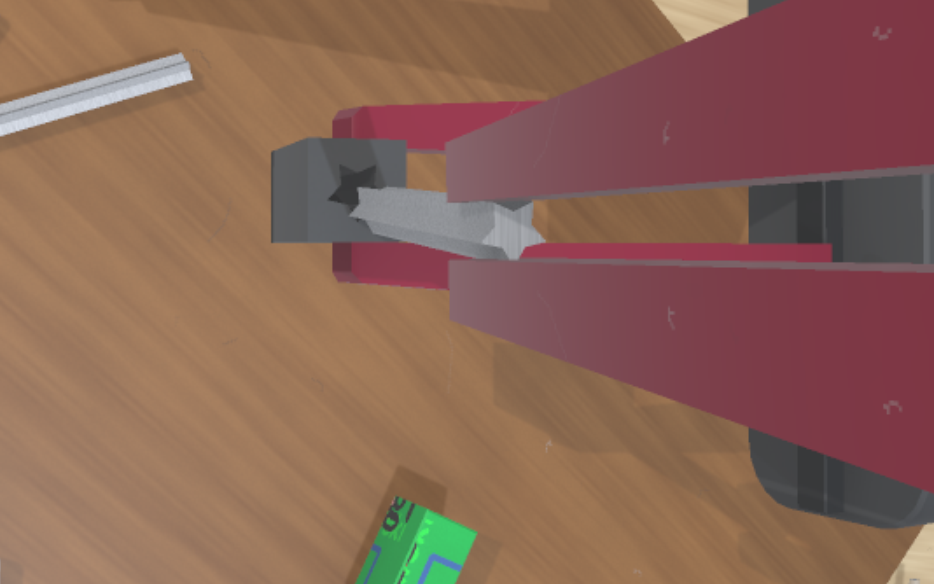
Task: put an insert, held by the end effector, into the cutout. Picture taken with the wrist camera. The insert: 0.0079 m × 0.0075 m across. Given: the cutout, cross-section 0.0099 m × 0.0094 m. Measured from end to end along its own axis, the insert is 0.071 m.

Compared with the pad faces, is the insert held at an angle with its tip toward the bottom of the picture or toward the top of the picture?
up

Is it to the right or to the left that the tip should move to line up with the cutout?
left

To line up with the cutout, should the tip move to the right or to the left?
left

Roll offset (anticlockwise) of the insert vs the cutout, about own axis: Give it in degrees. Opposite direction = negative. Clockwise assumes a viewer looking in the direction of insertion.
2

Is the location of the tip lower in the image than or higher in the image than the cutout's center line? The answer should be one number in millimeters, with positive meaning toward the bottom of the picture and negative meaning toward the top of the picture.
3

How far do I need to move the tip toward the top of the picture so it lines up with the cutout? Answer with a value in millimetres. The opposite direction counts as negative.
3

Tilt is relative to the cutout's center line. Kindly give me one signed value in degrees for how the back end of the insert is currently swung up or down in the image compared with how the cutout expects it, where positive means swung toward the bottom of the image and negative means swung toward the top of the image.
+4°

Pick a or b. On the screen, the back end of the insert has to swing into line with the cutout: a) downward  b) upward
b

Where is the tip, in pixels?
[372, 207]

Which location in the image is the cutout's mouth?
[357, 190]

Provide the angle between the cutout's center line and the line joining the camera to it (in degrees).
13

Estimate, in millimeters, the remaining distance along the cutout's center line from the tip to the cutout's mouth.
Unclear from nearly end-on: probably 0 to 6 mm. A side view would help.

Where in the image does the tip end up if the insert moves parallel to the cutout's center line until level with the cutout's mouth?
[372, 207]

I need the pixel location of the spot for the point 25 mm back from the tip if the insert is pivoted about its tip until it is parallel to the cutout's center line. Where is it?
[412, 203]
